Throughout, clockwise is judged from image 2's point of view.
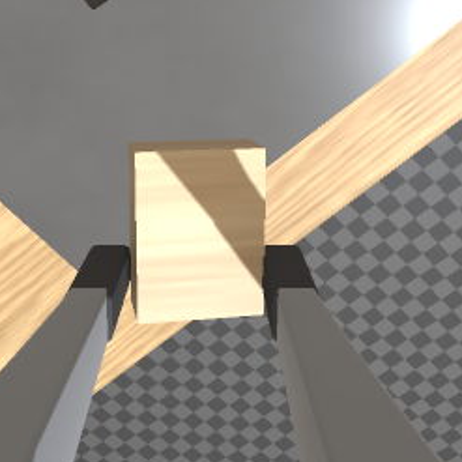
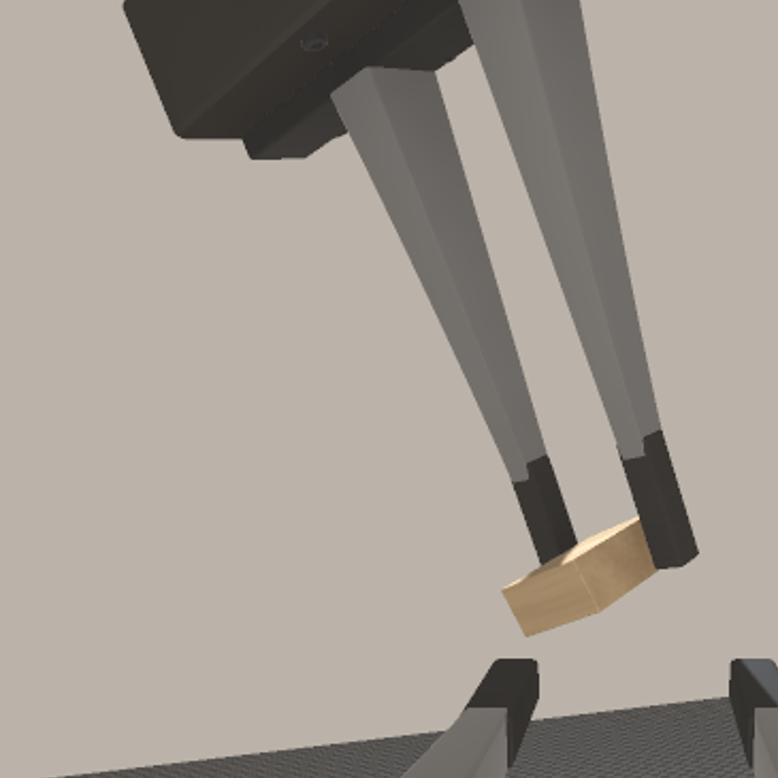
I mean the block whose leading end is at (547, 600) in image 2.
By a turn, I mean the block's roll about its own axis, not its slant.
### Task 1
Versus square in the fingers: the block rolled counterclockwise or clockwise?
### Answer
counterclockwise
